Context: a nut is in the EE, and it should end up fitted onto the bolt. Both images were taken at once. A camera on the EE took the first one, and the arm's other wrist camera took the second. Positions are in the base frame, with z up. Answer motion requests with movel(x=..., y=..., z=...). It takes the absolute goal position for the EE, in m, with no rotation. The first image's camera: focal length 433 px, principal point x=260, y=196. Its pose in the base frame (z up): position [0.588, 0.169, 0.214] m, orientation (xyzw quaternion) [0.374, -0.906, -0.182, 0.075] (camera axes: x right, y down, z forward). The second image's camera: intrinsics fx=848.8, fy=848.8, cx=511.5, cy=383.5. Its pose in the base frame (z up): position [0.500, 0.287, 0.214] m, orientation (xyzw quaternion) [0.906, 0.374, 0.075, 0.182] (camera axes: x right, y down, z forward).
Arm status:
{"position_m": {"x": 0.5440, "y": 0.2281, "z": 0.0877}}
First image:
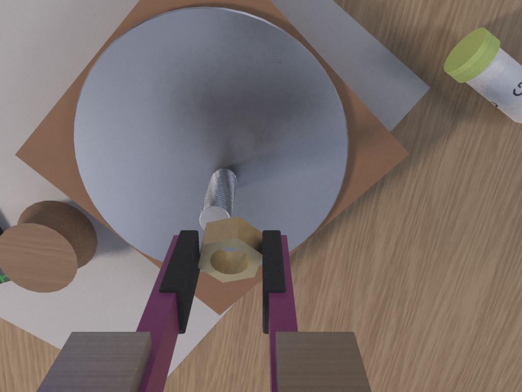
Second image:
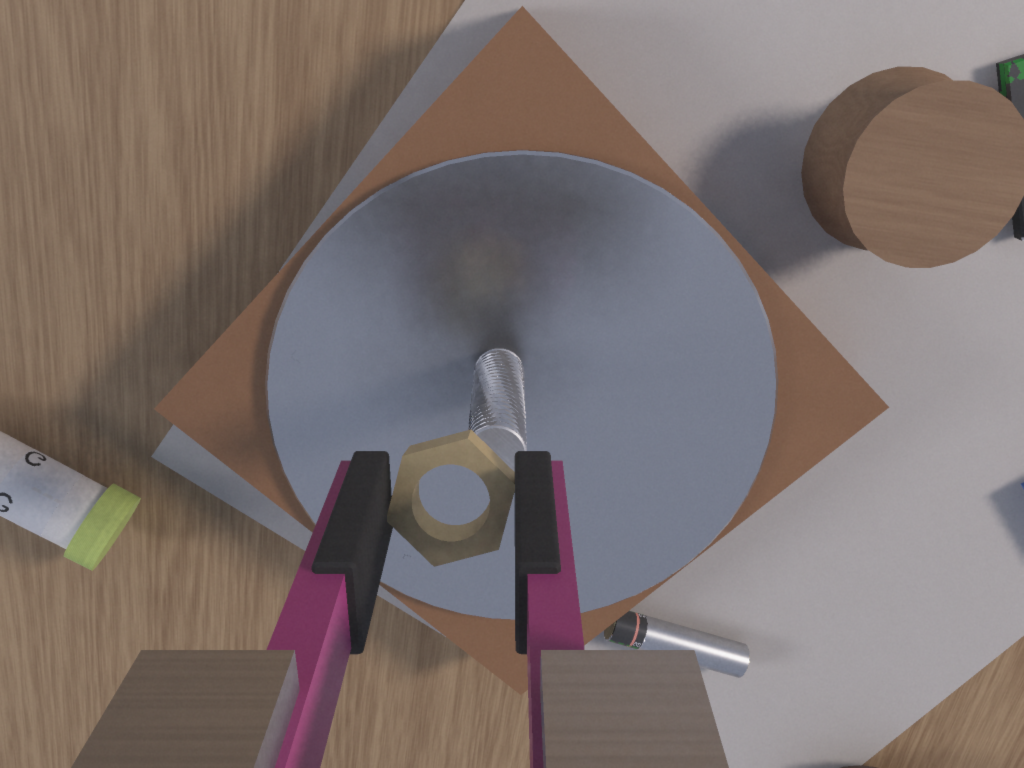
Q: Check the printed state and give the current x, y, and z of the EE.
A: {"x": 0.5440, "y": 0.2281, "z": 0.0877}
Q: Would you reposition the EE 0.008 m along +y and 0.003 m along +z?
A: movel(x=0.5440, y=0.2361, z=0.0907)
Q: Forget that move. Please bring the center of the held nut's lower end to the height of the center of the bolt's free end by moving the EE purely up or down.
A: movel(x=0.5440, y=0.2281, z=0.0740)
